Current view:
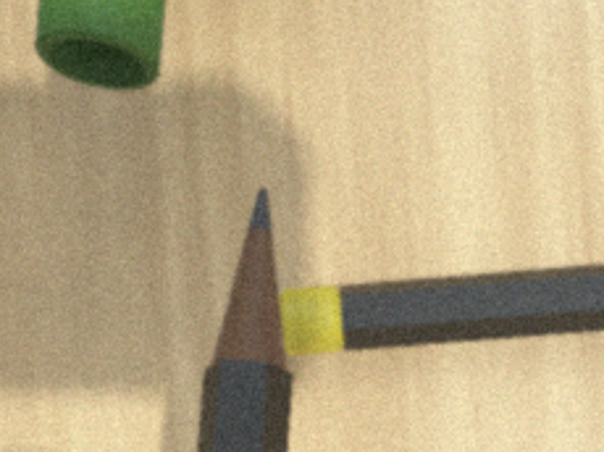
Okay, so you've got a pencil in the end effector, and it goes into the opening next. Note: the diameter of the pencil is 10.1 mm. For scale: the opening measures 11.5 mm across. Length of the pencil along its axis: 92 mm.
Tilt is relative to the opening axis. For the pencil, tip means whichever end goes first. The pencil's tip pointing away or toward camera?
away
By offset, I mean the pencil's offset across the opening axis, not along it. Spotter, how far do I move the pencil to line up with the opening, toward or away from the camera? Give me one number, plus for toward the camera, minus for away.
-7.5 mm
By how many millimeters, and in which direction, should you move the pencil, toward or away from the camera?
7.5 mm away from the camera
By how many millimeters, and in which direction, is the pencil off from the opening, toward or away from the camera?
7.5 mm toward the camera
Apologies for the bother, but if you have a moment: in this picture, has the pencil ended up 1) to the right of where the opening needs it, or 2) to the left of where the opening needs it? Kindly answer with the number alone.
1
